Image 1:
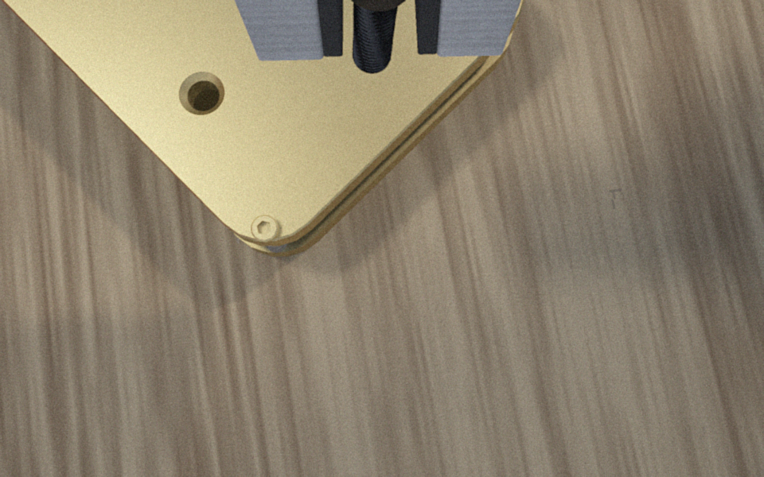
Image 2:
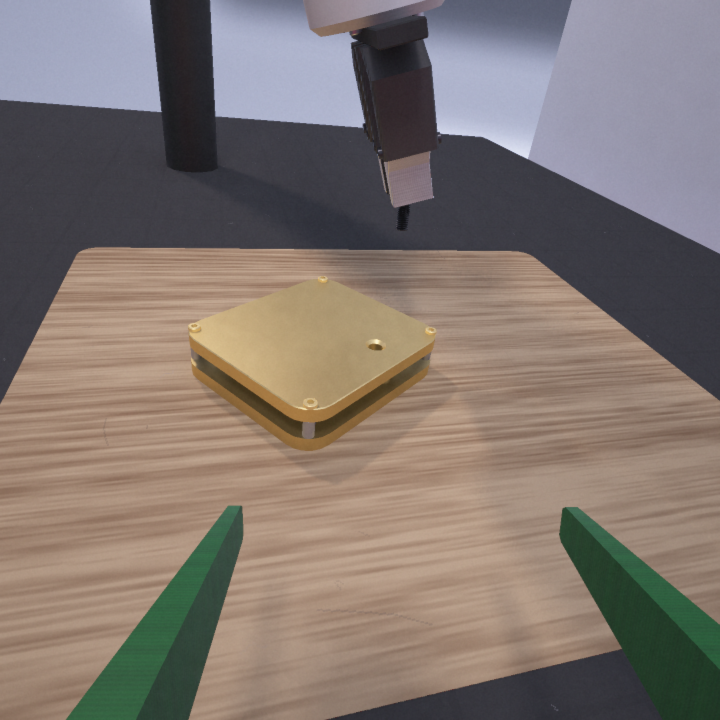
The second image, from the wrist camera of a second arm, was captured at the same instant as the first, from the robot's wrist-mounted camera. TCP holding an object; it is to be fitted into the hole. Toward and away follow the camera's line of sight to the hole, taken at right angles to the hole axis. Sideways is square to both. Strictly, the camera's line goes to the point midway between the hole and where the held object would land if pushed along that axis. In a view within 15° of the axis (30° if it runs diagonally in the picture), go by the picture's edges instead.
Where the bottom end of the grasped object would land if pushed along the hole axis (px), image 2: (388, 308)
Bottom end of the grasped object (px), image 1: (371, 56)
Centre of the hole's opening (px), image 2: (375, 344)
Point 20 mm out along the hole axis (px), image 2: (381, 307)
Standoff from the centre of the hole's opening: 44 mm
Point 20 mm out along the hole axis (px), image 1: (174, 54)
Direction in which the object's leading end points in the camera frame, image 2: [-0.07, 0.86, 0.51]

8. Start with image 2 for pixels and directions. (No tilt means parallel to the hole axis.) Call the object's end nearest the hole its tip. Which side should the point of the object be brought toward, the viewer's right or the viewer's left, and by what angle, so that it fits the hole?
The viewer's left, 2.4°

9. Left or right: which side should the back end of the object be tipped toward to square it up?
Right
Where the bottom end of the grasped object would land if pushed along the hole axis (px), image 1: (376, 143)
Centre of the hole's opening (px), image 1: (201, 93)

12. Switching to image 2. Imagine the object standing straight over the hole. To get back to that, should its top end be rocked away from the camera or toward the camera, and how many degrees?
Toward the camera, 2.7 degrees.

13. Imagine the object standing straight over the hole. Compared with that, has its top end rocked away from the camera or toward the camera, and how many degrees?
Away from the camera, 2.7 degrees.
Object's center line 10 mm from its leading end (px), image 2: (403, 208)

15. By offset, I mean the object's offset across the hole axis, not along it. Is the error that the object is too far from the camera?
Yes

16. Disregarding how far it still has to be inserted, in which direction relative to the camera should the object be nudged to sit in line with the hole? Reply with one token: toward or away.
toward
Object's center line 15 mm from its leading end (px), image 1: (375, 5)
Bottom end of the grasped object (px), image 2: (401, 229)
